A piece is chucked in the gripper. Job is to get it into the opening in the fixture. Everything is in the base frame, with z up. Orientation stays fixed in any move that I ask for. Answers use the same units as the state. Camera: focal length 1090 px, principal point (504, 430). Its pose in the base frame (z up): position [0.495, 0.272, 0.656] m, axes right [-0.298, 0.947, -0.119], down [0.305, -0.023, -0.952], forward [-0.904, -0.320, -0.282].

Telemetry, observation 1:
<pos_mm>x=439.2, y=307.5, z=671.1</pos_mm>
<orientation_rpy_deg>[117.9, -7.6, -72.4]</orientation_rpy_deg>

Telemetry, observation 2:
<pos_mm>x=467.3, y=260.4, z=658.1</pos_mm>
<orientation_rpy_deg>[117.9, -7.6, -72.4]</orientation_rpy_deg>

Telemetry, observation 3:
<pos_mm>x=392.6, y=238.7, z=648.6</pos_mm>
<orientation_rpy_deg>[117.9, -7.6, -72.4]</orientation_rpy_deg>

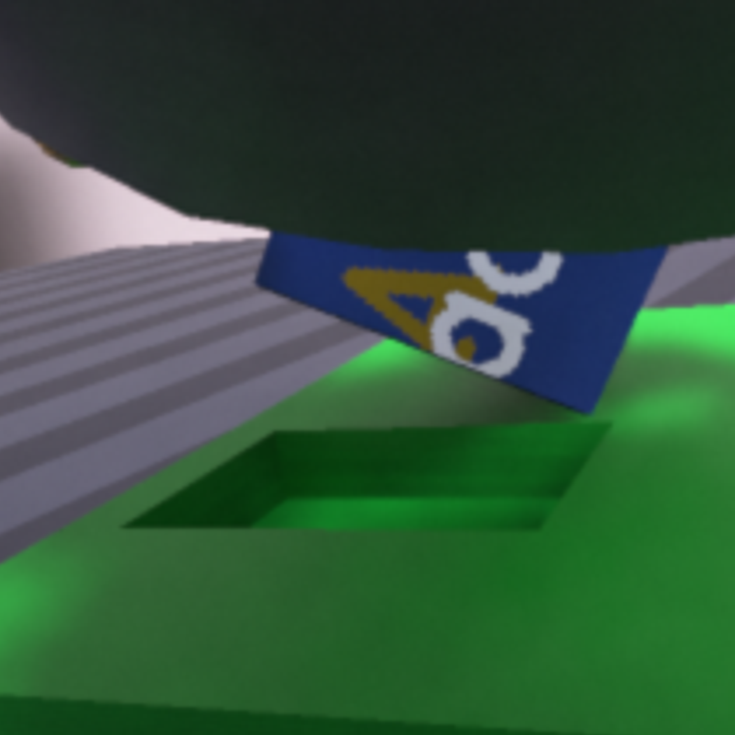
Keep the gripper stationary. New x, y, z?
x=392.6, y=238.7, z=648.6
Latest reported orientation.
[117.9, -7.6, -72.4]
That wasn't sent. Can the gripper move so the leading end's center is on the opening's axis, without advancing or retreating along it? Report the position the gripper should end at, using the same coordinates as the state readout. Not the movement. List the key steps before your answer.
Now at x=392.6, y=238.7, z=648.6
Move by x=19.3, y=1.8, z=0.0
x: 392.6 + 19.3 = 411.9
y: 238.7 + 1.8 = 240.5
z: 648.6 + 0.0 = 648.6
Answer: x=411.9, y=240.5, z=648.6
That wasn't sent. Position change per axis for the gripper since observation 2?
x=-74.7, y=-21.7, z=-9.5
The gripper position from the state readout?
x=392.6, y=238.7, z=648.6
